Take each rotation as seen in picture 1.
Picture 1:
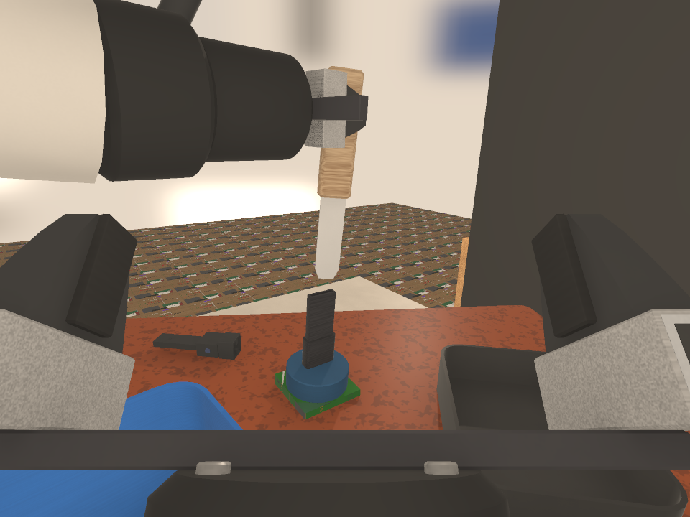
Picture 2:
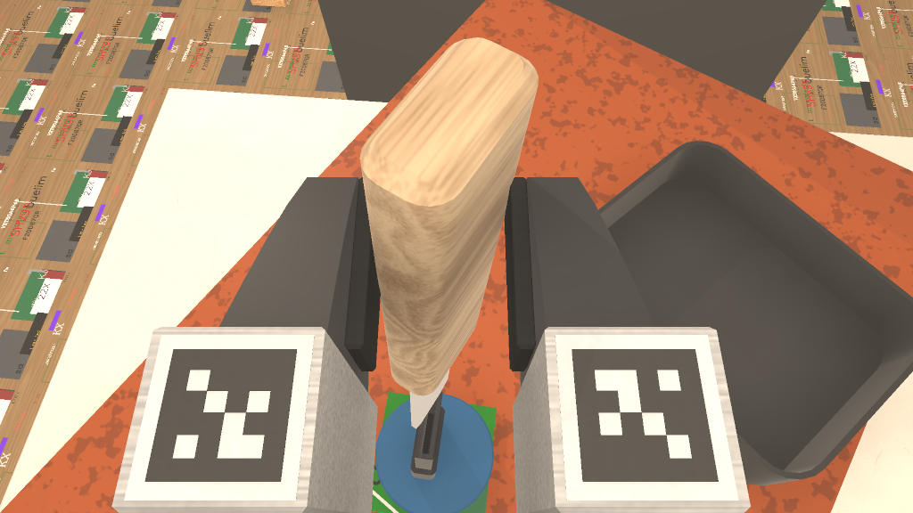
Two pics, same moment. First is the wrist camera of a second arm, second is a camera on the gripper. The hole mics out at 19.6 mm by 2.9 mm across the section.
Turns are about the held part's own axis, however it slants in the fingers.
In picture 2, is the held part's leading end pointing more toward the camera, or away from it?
away
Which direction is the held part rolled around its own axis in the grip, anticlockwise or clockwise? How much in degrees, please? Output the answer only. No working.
31° clockwise
